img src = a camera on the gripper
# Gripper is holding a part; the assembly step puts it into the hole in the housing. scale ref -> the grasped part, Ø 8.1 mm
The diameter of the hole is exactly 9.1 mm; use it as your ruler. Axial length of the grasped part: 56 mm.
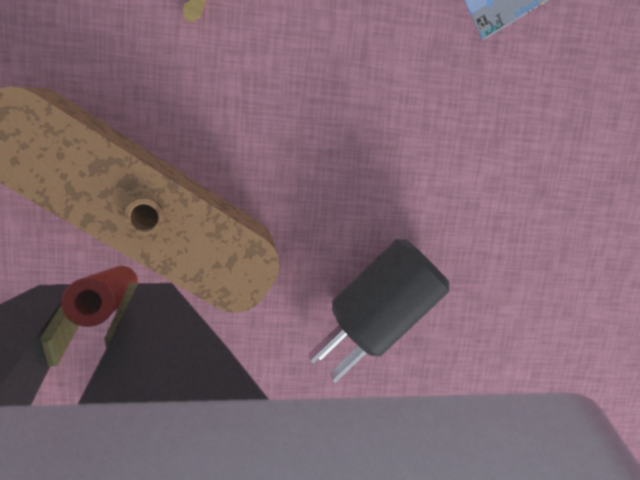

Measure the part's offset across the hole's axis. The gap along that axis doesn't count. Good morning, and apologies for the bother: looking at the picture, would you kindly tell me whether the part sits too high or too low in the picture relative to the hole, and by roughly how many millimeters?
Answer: Too low, by 7 mm

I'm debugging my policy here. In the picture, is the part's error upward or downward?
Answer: Downward

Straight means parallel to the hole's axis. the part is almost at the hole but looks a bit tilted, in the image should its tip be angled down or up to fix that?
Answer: its tip should be angled up.

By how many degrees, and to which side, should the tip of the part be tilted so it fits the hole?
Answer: 6° to the right

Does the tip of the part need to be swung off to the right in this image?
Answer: Yes.
